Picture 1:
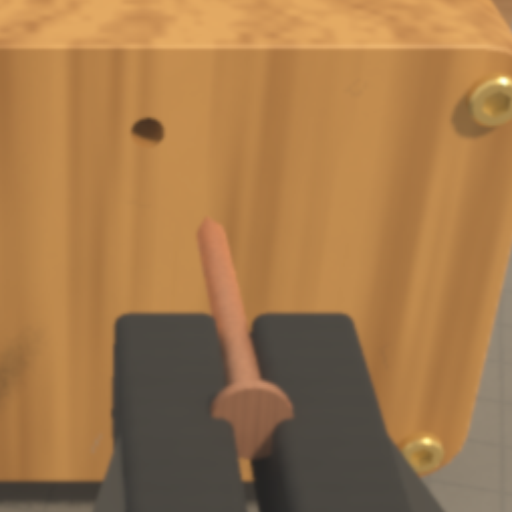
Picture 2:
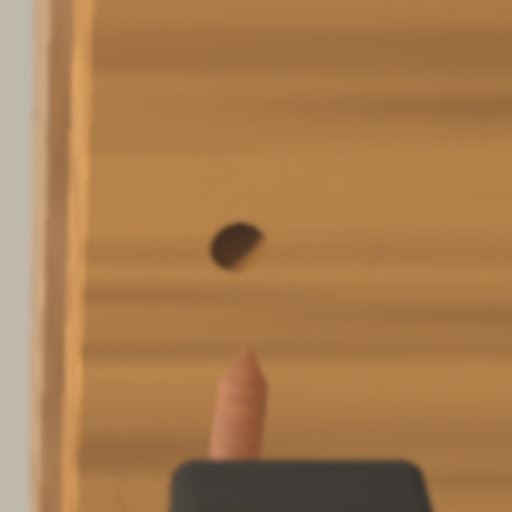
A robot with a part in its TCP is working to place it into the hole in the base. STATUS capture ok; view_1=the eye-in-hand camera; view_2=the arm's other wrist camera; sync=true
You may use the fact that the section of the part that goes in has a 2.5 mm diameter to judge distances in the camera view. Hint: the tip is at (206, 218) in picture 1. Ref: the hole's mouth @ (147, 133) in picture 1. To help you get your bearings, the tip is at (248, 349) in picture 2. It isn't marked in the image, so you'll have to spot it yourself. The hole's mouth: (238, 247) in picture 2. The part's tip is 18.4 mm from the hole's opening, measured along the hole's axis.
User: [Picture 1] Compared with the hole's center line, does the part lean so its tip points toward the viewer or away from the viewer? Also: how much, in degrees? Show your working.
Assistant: If it were straight, the part would be seen about 33° from end-on
It's seen about 24° from end-on
Its tail end leans 33 - 24 = 9° toward the viewer, so its tip points away from the viewer
So: 9 degrees away
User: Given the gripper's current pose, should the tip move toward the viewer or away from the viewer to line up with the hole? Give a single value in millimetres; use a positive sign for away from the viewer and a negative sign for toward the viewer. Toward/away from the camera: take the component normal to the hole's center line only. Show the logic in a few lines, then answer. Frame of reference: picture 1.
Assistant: Picture 1: tip at (206, 218), hole at (147, 133)
Picture 2: tip at (248, 349), hole at (238, 247)
Let g be the gap along the axis, d the offset away from picture 1's camera, and s the offset to the right in picture 1
s ≈ 4.4 mm
In picture 1 it looks 8.1 mm out along the axis: 0.48 g + 0.88 d - 0.03 s = 8.1
In picture 2 it looks -0.4 mm across the axis (right is positive): 1.0 d + 0.05 s = -0.4
Solving: g = 18.3 mm, d = -0.6 mm
So: 0.6
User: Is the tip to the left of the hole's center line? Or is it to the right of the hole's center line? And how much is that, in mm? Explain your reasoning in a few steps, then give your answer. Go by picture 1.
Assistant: Tip at (206, 218), hole at (147, 133)
Gap along the axis ≈ 18.4 mm
Pushed straight in, it lands at (189, 120)
Its miss has a component of 43.7 px to the right
Scale that way ≈ 10.01 px/mm
Offset = 43.7 / 10.01 = 4.4 mm
So: 4.4 mm right
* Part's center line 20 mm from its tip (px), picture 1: (229, 322)
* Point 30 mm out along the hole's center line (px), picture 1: (168, 307)
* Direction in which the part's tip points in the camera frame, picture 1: [0.02, -0.44, 0.90]
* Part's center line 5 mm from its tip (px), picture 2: (242, 402)
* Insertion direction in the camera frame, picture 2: [0.00, -0.58, 0.82]
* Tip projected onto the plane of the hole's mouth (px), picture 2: (219, 185)
